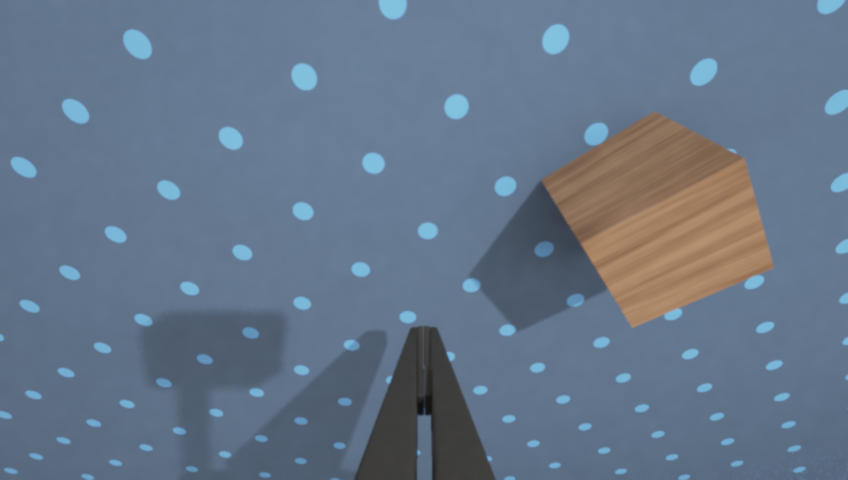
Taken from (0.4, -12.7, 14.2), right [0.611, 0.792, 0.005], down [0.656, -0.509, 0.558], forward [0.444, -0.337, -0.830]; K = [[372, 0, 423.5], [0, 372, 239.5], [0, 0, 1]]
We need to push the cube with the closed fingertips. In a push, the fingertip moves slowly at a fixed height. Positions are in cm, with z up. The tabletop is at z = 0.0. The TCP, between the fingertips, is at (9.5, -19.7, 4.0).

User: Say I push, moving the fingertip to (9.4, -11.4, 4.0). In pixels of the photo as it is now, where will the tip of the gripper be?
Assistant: (624, 225)

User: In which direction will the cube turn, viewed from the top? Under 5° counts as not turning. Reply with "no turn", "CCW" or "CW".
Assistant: CW

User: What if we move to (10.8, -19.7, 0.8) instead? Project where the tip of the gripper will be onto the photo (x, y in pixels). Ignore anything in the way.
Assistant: (439, 298)

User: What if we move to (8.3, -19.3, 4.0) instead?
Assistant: (414, 314)
